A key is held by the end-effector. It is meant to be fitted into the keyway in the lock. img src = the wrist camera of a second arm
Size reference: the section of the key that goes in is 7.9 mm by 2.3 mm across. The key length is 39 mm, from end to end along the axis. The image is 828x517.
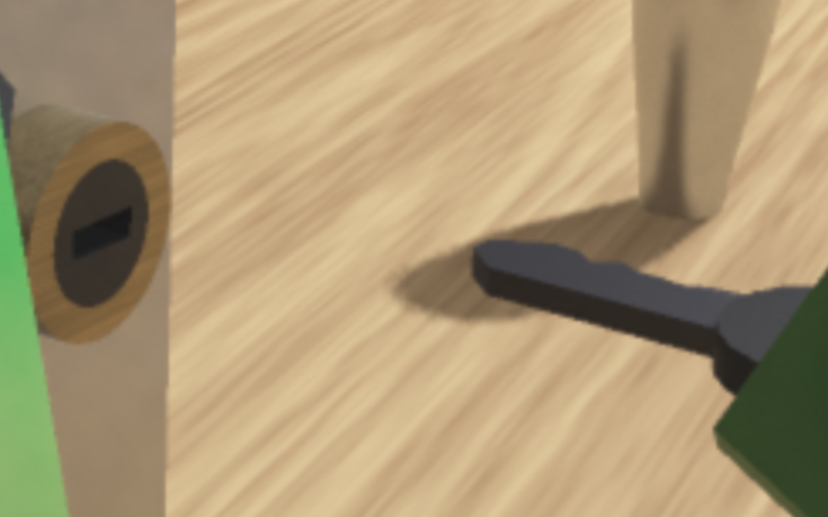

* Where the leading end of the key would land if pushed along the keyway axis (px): (101, 157)
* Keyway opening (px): (101, 233)
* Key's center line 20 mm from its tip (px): (719, 322)
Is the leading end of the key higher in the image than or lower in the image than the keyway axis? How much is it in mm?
Higher, 6.6 mm
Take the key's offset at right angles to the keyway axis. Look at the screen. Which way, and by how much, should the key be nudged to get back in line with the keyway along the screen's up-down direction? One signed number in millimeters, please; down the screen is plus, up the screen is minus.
+6.6 mm
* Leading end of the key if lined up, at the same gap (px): (473, 342)
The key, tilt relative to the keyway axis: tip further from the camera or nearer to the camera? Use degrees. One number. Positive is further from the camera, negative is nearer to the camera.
+1
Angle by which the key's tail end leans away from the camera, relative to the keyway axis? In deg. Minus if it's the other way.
-1
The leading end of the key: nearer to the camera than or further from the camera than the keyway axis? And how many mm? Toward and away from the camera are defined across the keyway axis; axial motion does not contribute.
Nearer, 3.2 mm
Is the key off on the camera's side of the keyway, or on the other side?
the camera's side
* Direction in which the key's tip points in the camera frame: [-0.76, -0.25, 0.59]
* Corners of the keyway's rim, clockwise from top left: (72, 231), (130, 205), (130, 236), (72, 262)
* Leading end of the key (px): (479, 257)
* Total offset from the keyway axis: 7.3 mm
